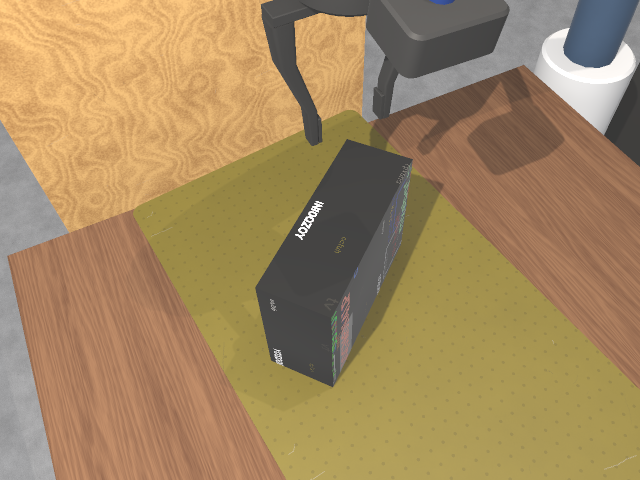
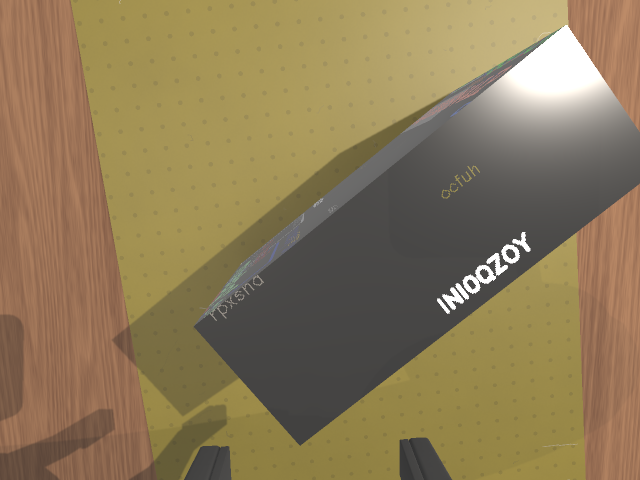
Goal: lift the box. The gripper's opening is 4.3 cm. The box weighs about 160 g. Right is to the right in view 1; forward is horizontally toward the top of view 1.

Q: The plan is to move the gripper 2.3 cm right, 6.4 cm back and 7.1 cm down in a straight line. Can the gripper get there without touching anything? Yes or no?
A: No
